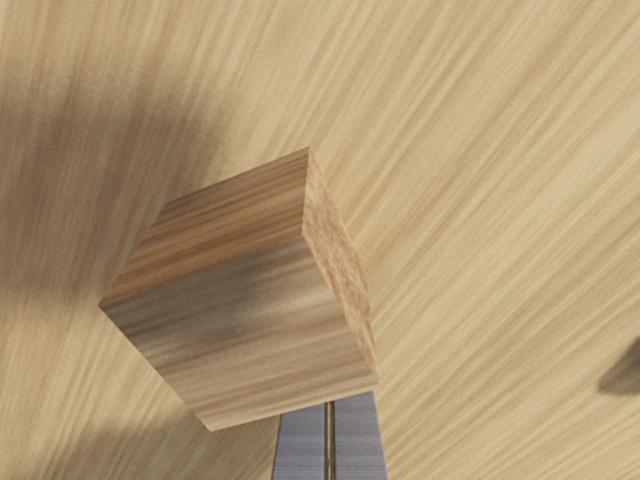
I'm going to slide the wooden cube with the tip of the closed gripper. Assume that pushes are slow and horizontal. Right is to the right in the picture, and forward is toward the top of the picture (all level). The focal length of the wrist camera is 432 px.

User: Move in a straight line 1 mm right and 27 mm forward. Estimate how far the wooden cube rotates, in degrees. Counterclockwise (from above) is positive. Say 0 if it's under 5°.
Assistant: 15

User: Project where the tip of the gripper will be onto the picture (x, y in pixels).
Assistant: (336, 291)

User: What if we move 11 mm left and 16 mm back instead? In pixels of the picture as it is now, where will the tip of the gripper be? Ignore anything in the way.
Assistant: (284, 422)
